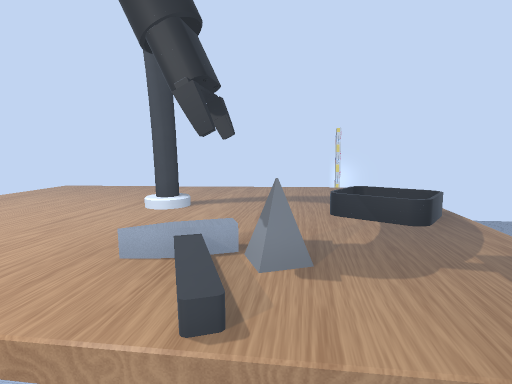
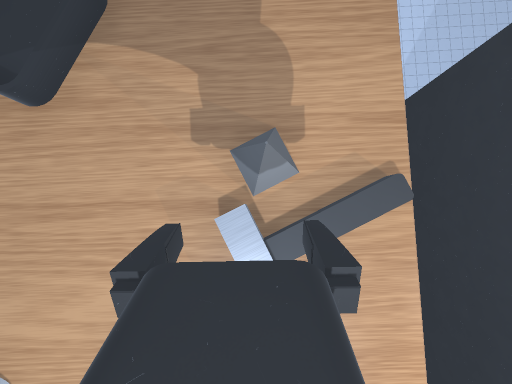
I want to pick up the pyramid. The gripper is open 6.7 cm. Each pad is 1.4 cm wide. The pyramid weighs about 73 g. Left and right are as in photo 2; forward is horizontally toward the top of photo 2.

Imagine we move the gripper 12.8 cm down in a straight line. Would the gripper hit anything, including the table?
Yes.
